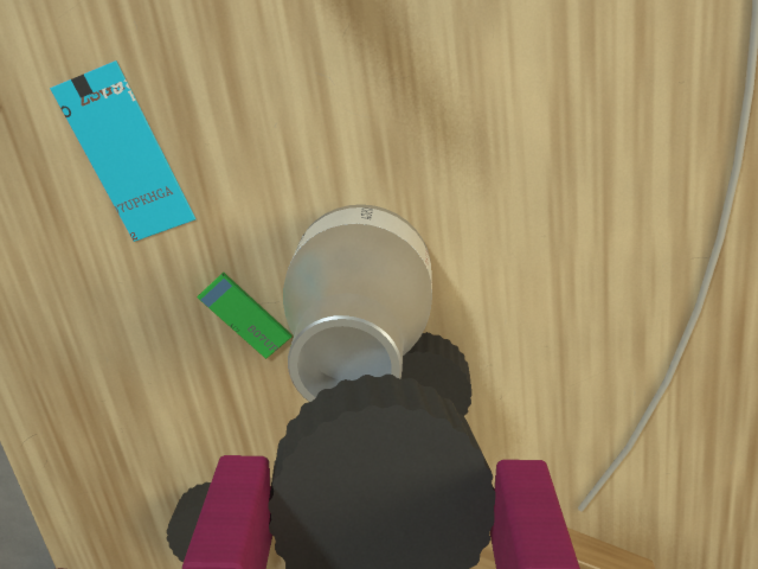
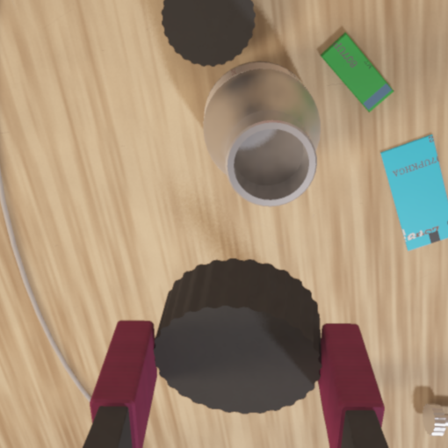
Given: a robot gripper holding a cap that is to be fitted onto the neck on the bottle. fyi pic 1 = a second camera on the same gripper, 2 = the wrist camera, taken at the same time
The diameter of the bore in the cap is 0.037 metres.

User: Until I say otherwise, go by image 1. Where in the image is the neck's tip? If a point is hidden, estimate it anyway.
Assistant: (344, 368)
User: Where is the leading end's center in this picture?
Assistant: (377, 471)
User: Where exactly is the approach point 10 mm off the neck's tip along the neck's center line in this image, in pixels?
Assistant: (341, 385)
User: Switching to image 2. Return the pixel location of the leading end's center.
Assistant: (241, 315)
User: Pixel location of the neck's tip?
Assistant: (271, 165)
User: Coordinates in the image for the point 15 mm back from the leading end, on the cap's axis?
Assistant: (236, 361)
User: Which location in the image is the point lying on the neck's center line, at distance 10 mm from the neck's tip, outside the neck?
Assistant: (273, 174)
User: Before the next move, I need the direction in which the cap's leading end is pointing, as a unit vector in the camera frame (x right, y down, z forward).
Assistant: [0.10, -0.58, 0.81]
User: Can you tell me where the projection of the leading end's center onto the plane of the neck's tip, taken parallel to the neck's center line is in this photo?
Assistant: (234, 209)
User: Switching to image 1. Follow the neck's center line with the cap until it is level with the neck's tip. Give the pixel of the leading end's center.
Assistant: (390, 315)
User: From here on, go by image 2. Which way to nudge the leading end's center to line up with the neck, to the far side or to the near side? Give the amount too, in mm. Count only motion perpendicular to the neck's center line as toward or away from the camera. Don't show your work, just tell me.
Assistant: near side, 16.0 mm
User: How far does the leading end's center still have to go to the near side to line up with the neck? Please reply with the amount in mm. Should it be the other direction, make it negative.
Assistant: 16.0
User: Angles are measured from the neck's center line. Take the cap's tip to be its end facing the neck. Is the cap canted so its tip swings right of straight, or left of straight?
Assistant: Right
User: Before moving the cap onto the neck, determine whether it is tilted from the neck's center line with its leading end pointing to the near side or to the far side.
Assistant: near side
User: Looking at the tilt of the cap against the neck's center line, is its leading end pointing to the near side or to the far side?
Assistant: near side
